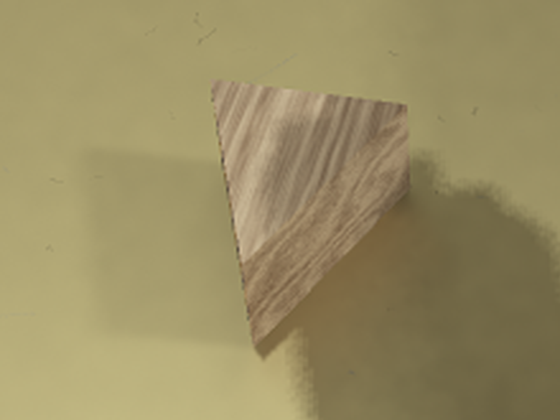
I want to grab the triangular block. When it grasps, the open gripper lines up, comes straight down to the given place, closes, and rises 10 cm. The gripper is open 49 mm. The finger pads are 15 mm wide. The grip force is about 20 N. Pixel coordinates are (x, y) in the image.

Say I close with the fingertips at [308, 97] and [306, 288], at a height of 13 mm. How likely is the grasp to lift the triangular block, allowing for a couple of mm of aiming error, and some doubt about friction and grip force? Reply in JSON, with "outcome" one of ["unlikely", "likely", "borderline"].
{"outcome": "borderline"}
